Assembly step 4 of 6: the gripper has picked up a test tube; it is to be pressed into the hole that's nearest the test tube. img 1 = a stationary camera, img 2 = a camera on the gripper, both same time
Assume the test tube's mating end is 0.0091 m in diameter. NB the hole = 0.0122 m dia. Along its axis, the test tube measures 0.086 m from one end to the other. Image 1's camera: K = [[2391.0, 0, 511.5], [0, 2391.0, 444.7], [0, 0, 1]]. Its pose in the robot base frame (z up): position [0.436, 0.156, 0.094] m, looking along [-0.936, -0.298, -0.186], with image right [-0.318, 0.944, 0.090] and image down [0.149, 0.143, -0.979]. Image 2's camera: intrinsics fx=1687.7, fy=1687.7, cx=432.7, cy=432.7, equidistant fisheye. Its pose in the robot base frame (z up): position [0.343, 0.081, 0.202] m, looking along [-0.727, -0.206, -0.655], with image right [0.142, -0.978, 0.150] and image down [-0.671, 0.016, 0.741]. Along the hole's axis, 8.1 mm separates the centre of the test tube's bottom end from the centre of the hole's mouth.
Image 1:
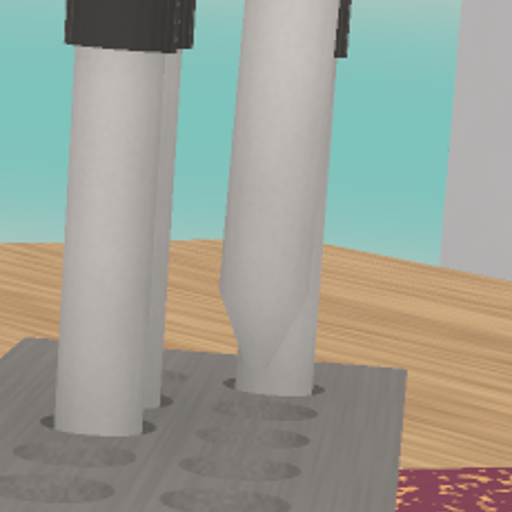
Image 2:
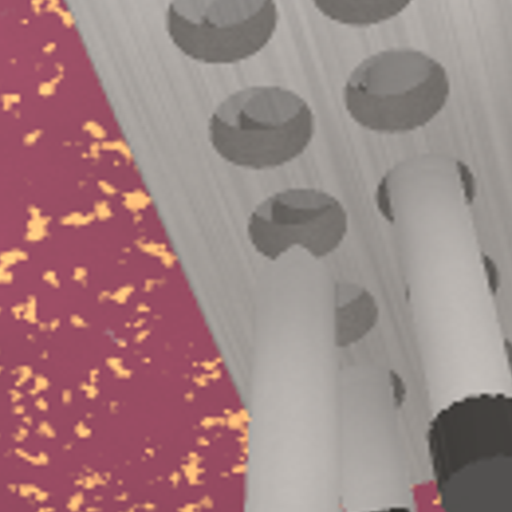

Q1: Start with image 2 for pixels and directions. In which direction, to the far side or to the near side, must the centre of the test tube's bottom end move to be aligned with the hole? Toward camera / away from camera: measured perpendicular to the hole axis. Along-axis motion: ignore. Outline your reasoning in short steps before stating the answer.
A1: Image 2: leading end at [297, 253], hole at [298, 226]
Image 1: leading end at [256, 366], hole at [252, 437]
Let g be the gap along the axis, d the offset away from image 2's camera, and s the offset to the right in image 2
s ≈ -0.6 mm
In image 2 it looks 3.1 mm out along the axis: 0.66 g + 0.75 d = 3.1
In image 1 it looks 7.4 mm out along the axis: 0.98 g + 0.19 d + 0.04 s = 7.4
Solving: g = 8.2 mm, d = -3.1 mm
Answer: Far side
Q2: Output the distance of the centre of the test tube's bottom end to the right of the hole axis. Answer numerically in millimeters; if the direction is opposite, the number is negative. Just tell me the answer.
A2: -0.6
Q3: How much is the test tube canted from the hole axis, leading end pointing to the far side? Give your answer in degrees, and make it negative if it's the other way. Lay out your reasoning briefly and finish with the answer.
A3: If it were straight, the test tube would be seen about 42° from end-on
It's seen about 30° from end-on
Its rear end leans 42 - 30 = 12° to the near side, so its leading end points to the far side
Answer: 12
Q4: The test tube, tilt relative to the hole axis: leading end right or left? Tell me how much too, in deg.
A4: 4° right
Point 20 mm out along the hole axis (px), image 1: [265, 248]
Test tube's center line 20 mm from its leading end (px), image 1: [274, 183]
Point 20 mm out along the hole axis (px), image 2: [314, 341]
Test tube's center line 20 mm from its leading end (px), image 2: [295, 344]
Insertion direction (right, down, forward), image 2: [-0.15, -0.74, 0.65]
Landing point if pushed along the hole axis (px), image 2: [290, 208]
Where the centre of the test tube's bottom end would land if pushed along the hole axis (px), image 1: [250, 442]
